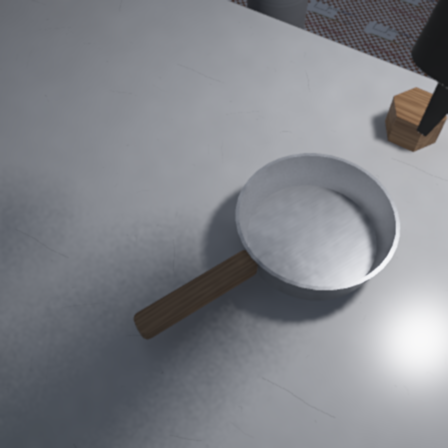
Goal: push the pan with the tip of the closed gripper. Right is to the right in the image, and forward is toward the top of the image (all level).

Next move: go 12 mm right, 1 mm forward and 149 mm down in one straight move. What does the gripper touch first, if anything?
The pan
